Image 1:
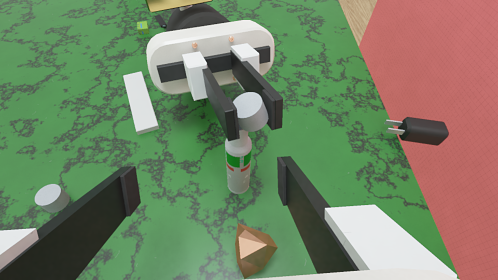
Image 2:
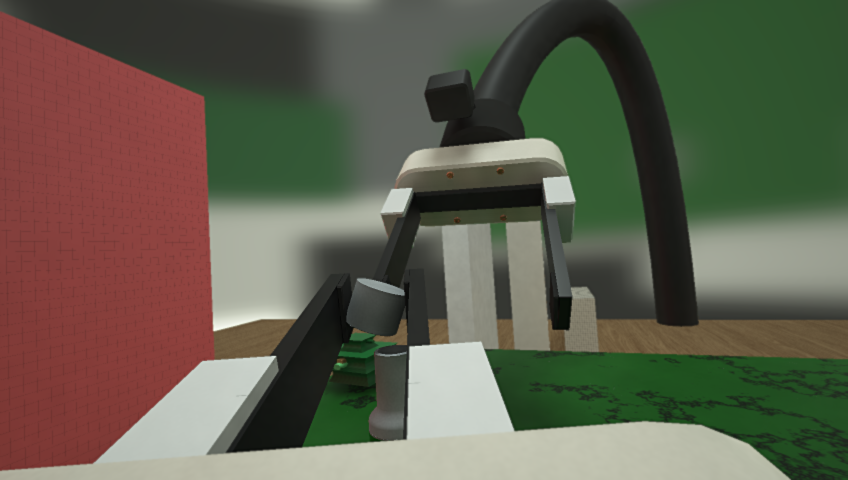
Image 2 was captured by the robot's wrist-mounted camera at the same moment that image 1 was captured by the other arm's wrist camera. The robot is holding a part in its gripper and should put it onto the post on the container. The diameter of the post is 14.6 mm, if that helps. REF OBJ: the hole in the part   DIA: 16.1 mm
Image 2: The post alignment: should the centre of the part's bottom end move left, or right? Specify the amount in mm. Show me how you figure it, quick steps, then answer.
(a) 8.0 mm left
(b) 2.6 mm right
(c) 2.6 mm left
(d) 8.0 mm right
Lower end at (371, 326), post at (393, 349)
Gap along the axis ≈ 7.8 mm
Pushed straight on, it lands at (372, 346)
Its miss has a component of 21.6 px left
Scale that way ≈ 2.69 px/mm
Offset = 21.6 / 2.69 = 8.0 mm
Final answer: d
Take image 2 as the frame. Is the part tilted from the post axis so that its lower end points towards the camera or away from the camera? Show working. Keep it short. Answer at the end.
If it were straight, the part would be seen about 79° from end-on
It's seen about 75° from end-on
Its upper end leans 79 - 75 = 4° towards the camera, so its lower end points away from the camera
Final answer: away
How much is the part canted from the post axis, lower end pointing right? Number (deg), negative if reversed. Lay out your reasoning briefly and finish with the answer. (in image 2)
Lower end at (371, 326)
10 mm back along its center line: (378, 301)
If it were straight, that would be at (369, 300)
The difference has a component of 9.1 px right
At about 2.62 px/mm, that's 9.1 / 2.62 = 3.5 mm
Its upper end leans asin(3.5 / 10) = 20° that way, so its lower end points left
Final answer: -20
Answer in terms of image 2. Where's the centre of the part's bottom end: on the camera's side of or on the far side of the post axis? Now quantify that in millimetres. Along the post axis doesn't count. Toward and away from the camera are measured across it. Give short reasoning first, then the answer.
Image 2: lower end at (371, 326), post at (393, 349)
Image 1: lower end at (253, 119), post at (238, 122)
Let g be the gap along the axis, d the offset away from image 2's camera, and s the offset to the right in image 2
s ≈ -8.0 mm
In image 2 it looks 9.5 mm out along the axis: 0.97 g + 0.25 d + 0.01 s = 9.5
In image 1 it looks 2.4 mm out along the axis: 0.67 g - 0.67 d - 0.31 s = 2.4
Solving: g = 7.8 mm, d = 7.9 mm
Final answer: 7.9 mm to the far side
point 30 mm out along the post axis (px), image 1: (238, 90)
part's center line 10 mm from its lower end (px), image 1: (249, 110)
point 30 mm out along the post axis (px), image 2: (389, 268)
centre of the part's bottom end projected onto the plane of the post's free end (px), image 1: (253, 126)
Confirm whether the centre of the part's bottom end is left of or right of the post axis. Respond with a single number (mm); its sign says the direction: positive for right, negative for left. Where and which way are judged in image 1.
10.8
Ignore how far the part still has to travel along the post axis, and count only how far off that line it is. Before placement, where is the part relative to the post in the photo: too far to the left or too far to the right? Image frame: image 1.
It's too far to the right.
